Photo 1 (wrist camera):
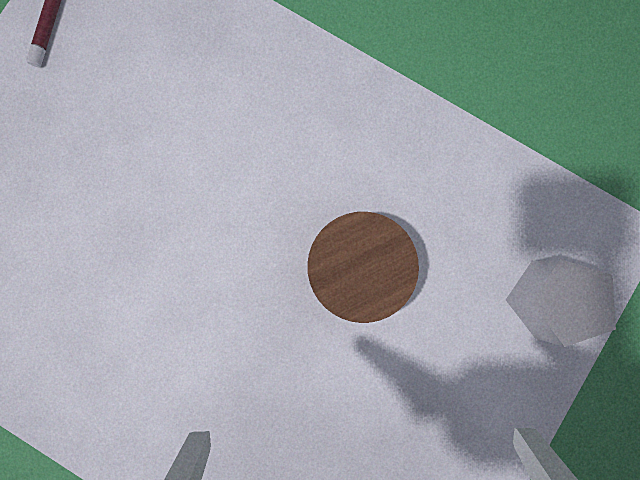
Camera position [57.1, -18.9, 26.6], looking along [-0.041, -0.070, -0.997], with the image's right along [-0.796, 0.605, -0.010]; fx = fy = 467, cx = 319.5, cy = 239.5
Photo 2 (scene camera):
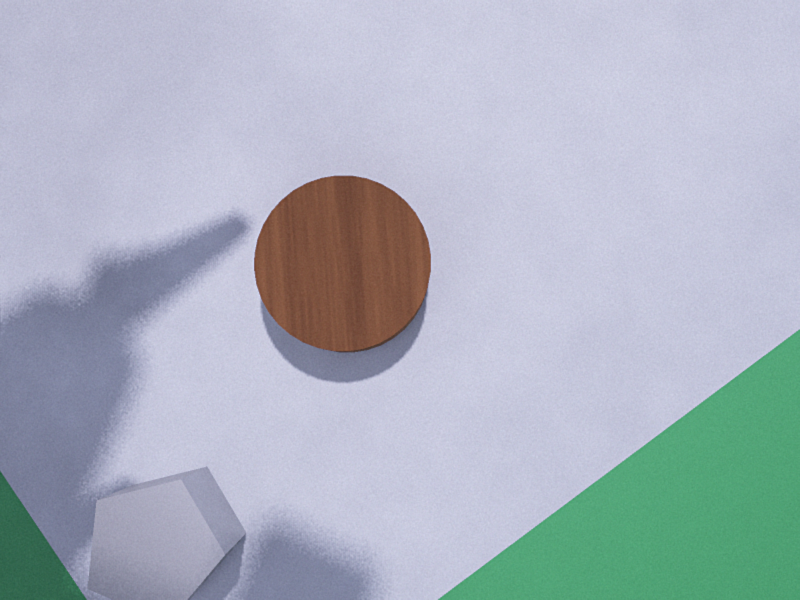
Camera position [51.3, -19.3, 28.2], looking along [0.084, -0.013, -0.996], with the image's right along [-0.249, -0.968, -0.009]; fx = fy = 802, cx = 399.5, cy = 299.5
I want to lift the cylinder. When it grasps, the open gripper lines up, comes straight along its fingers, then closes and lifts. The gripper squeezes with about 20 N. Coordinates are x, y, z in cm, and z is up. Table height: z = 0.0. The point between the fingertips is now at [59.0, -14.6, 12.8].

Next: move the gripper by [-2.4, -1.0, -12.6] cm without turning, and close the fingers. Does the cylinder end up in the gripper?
No

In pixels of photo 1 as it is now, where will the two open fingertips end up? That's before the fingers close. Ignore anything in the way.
[288, 320] and [444, 318]

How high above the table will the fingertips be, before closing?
0.2 cm

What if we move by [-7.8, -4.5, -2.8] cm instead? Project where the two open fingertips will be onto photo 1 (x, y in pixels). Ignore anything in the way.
[329, 176] and [572, 172]

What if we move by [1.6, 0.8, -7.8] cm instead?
[233, 416] and [427, 414]

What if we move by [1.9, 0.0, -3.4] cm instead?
[191, 438] and [434, 435]

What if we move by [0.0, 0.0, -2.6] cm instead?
[228, 412] and [482, 409]

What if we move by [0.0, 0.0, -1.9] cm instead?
[224, 418] and [489, 415]

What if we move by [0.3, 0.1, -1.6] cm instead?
[216, 429] and [486, 426]

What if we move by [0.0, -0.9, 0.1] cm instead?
[191, 414] and [496, 411]
